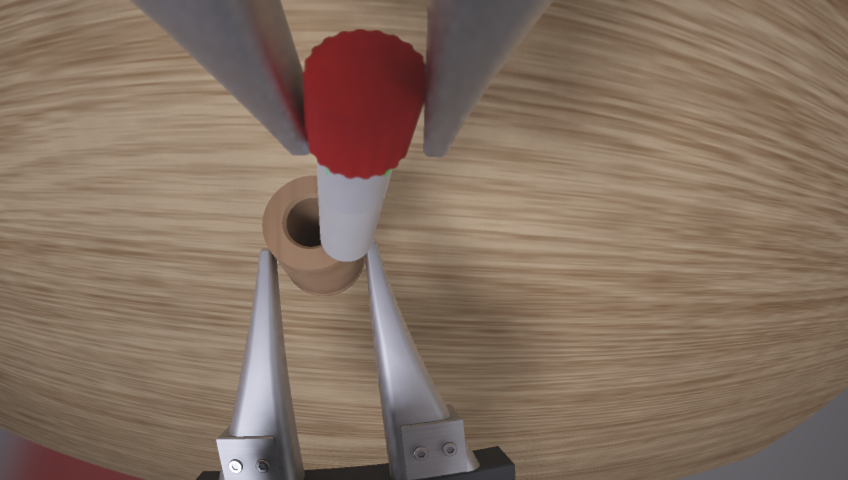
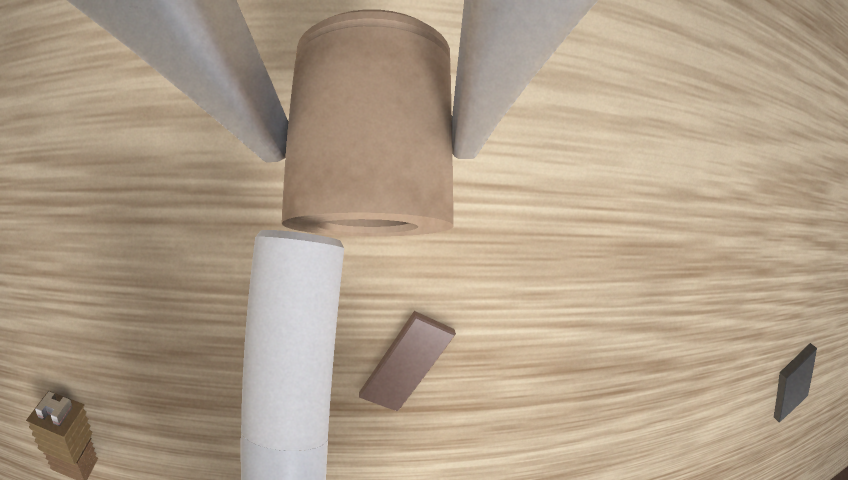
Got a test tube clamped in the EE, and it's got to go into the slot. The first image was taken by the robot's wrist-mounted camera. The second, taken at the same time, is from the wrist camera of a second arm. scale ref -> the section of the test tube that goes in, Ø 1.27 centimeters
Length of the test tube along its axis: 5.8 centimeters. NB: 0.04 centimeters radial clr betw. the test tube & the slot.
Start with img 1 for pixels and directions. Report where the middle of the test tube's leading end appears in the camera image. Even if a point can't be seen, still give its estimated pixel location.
(346, 238)
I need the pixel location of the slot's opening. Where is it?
(311, 220)
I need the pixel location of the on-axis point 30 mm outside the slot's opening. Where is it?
(291, 159)
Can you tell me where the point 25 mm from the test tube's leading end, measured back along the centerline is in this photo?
(351, 191)
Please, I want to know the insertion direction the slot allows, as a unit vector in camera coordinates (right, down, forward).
[-0.10, 0.34, 0.93]
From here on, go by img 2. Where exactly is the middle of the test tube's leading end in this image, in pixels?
(300, 236)
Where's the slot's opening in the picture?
(367, 226)
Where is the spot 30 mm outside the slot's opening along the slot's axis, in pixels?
(368, 420)
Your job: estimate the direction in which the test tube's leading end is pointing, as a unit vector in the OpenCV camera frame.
[0.10, -0.99, 0.11]
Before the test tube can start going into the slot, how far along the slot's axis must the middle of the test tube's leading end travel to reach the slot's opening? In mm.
2 mm
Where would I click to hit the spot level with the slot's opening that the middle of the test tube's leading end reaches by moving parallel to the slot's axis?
(301, 221)
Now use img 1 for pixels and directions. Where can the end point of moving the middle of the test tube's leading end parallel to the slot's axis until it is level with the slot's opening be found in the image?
(347, 241)
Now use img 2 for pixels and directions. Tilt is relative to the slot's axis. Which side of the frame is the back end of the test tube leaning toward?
Left
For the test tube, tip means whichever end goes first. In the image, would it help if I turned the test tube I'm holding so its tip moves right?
No
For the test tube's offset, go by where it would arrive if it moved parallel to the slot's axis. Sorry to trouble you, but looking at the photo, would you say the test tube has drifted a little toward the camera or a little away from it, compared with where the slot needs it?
toward
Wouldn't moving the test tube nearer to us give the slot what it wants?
No
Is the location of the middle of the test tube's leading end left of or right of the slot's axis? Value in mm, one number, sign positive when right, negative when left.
-10
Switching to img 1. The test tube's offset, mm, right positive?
7 mm
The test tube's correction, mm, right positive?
-7 mm
